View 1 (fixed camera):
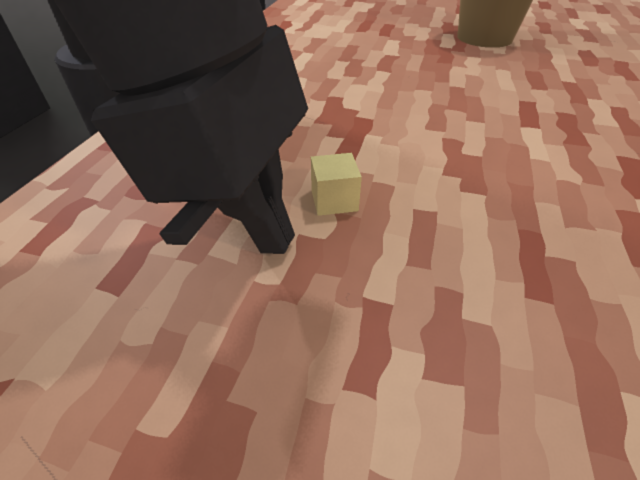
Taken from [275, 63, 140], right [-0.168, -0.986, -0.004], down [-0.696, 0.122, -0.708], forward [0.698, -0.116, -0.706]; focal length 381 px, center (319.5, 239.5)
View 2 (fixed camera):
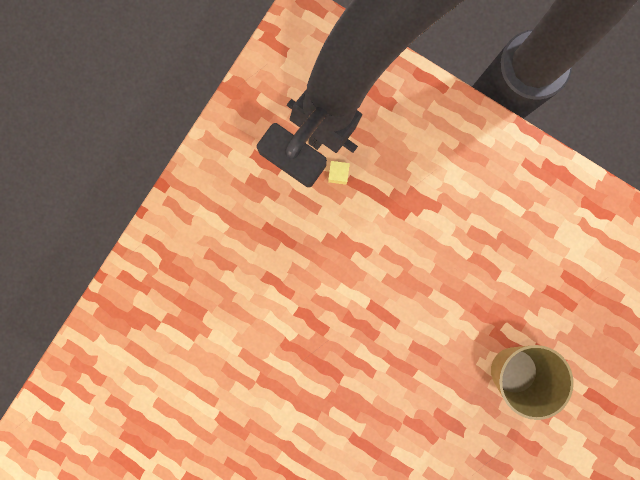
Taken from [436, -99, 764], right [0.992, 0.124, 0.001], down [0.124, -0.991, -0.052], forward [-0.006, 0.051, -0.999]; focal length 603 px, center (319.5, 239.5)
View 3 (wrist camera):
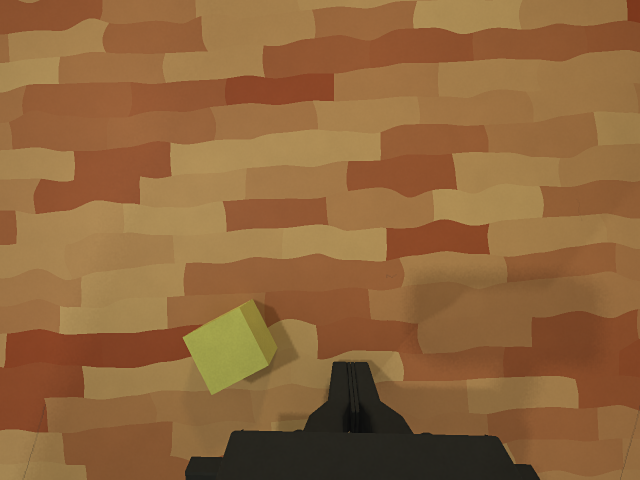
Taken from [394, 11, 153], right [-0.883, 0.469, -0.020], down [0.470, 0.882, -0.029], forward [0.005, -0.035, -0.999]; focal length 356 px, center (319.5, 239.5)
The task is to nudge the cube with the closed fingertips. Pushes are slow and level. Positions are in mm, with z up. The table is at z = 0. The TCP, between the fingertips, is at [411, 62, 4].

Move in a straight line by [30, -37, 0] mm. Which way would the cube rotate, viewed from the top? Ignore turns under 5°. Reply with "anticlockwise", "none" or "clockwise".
anticlockwise

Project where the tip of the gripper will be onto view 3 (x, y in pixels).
[245, 331]

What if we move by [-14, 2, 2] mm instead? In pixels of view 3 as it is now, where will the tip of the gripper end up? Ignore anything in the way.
[383, 368]

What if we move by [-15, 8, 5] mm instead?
[394, 382]

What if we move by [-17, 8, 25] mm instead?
[409, 402]

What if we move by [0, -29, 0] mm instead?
[316, 314]
